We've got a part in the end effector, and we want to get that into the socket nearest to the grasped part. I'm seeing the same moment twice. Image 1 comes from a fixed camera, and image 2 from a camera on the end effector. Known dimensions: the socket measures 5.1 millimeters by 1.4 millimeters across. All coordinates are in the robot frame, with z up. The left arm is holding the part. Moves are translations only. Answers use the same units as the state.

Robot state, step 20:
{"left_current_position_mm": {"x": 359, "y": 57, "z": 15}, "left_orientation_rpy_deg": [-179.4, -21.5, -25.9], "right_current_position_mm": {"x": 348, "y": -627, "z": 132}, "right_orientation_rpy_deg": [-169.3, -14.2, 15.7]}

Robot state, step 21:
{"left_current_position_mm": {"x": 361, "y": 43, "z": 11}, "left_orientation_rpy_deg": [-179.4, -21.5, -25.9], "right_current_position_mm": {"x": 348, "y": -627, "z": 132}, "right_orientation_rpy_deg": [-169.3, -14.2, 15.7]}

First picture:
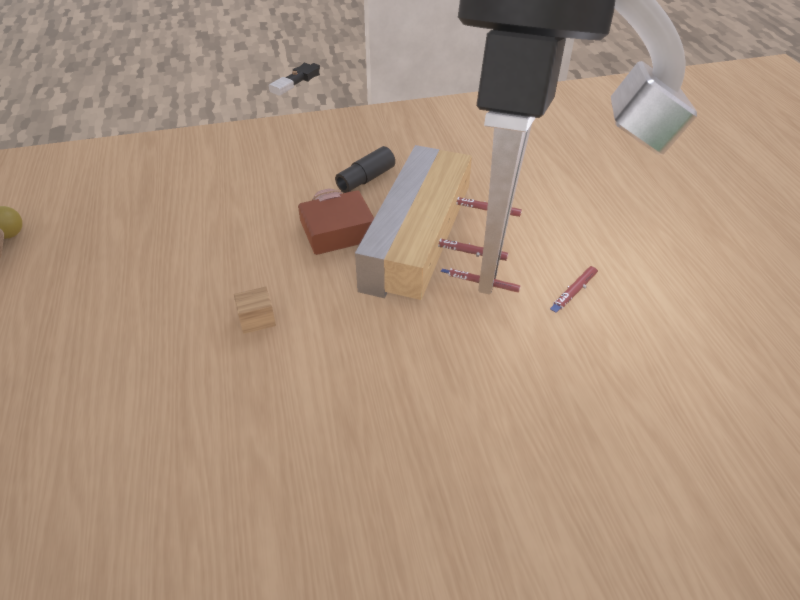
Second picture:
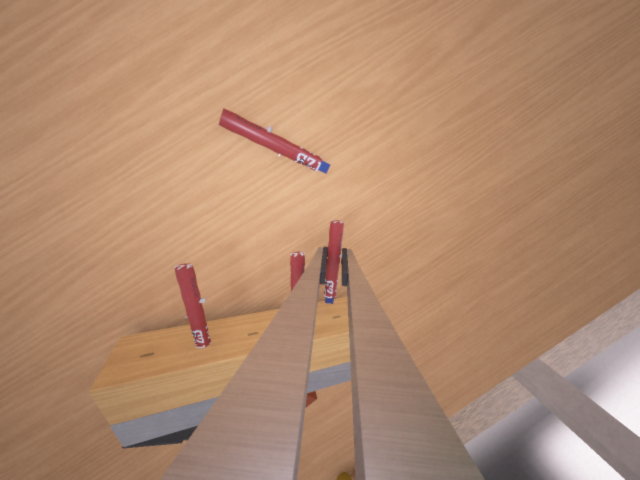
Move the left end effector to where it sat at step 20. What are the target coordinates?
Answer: {"x": 359, "y": 57, "z": 15}
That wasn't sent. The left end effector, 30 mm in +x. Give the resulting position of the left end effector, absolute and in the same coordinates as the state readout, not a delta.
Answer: {"x": 391, "y": 43, "z": 11}
